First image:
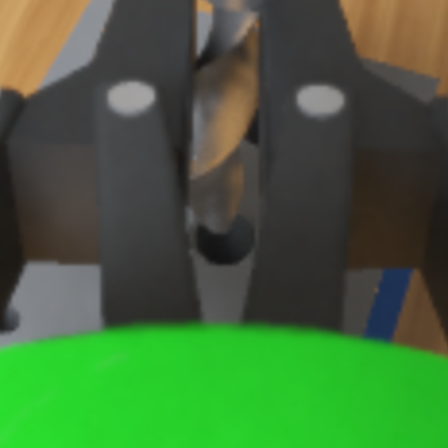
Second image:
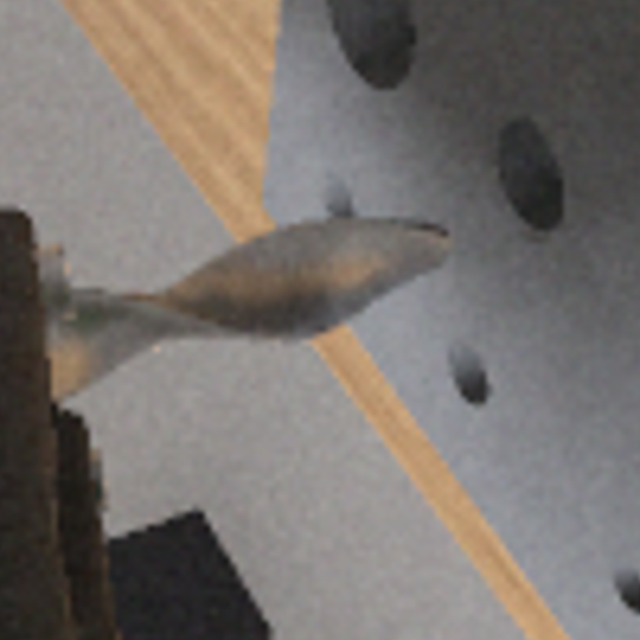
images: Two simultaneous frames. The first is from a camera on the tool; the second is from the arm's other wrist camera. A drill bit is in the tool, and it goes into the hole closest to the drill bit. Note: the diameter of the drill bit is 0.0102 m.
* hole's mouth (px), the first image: (225, 234)
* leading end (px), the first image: (207, 210)
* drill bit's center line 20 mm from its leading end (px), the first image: (216, 138)
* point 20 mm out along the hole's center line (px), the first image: (226, 170)
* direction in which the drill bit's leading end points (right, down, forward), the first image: [-0.07, 0.65, 0.76]
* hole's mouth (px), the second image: (521, 177)
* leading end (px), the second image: (423, 249)
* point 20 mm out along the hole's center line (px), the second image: (320, 243)
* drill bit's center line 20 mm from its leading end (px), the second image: (216, 304)
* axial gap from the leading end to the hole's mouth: 11.0 mm
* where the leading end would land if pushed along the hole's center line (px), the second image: (533, 213)
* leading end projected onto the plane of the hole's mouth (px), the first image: (207, 243)
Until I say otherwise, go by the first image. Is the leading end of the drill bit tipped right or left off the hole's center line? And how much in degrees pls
4 degrees left
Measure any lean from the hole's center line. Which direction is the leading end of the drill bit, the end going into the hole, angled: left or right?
left
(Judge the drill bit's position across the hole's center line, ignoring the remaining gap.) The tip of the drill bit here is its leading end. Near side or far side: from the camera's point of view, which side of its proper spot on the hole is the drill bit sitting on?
Near side
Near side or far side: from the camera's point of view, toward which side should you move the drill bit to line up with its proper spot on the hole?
Far side
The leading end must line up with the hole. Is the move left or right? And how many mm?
2.9 mm right
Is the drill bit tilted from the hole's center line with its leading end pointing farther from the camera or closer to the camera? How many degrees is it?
0 degrees
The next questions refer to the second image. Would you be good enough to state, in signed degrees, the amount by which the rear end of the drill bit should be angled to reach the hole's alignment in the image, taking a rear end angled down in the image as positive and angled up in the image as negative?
+3°
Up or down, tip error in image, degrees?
Down 3°
